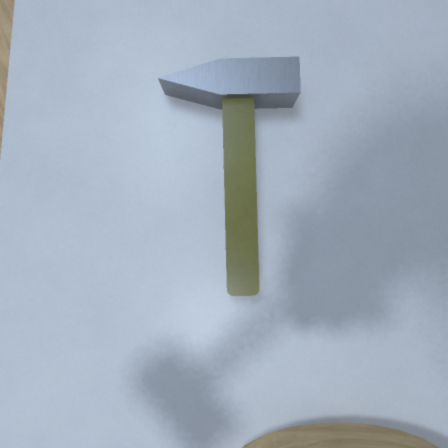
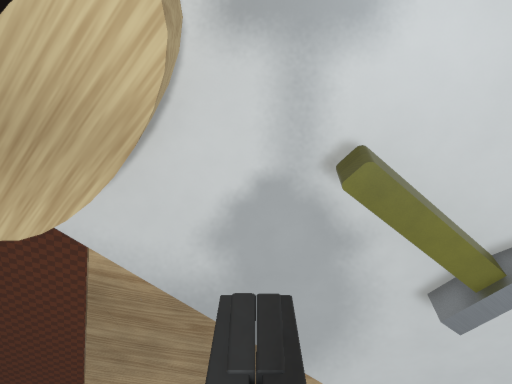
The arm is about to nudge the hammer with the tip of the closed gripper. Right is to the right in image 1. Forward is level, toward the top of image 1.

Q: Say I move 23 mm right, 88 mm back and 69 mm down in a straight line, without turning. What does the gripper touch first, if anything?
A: Nothing
